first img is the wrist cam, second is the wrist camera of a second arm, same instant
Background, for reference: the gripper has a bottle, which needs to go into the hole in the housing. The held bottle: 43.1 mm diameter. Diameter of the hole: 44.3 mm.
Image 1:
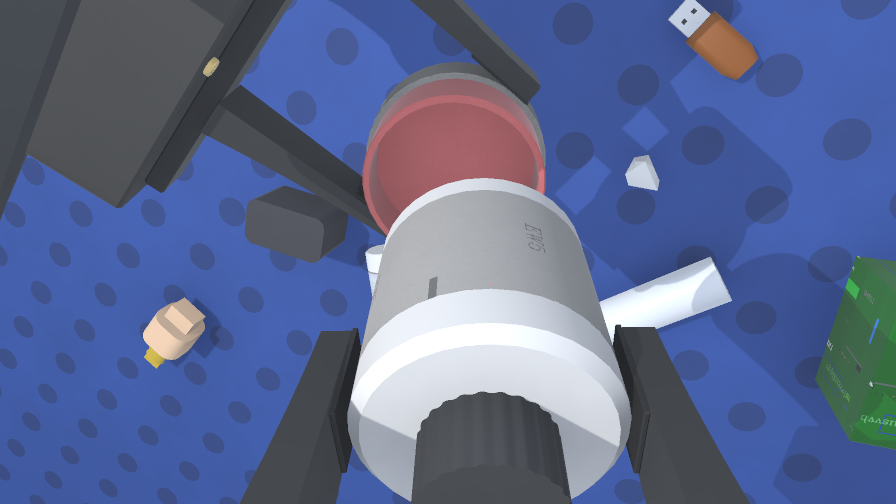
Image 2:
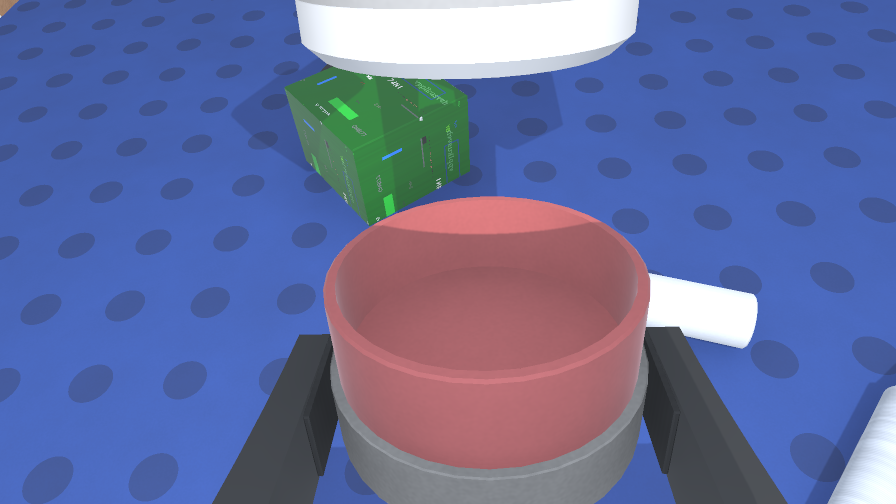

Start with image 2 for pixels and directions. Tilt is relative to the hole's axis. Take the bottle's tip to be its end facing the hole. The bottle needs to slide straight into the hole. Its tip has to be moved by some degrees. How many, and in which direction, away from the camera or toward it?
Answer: 2 degrees, away from the camera.
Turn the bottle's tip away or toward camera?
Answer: away
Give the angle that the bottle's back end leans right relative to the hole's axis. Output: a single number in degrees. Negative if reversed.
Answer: 1
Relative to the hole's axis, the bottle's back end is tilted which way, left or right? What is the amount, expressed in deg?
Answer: Right, 1°
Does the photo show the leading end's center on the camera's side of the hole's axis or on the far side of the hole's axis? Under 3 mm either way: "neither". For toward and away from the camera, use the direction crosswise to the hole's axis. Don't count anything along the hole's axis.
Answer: Far side
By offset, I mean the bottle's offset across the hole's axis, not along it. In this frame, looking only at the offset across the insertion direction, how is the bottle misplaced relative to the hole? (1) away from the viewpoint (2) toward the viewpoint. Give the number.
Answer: 1
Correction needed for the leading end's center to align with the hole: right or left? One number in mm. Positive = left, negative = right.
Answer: -1.3
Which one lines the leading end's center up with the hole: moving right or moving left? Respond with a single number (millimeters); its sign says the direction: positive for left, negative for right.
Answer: -1.3
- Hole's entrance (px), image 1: [453, 186]
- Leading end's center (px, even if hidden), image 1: [481, 263]
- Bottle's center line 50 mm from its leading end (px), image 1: [488, 453]
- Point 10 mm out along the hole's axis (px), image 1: [452, 203]
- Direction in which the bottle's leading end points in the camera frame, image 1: [0.03, -0.55, 0.84]
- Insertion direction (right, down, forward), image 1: [0.04, -0.51, 0.86]
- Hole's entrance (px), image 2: [483, 267]
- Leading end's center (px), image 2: [466, 43]
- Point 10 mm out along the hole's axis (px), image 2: [481, 207]
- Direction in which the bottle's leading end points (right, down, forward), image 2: [0.04, 0.87, 0.50]
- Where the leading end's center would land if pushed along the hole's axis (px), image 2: [474, 239]
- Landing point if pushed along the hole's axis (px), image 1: [480, 201]
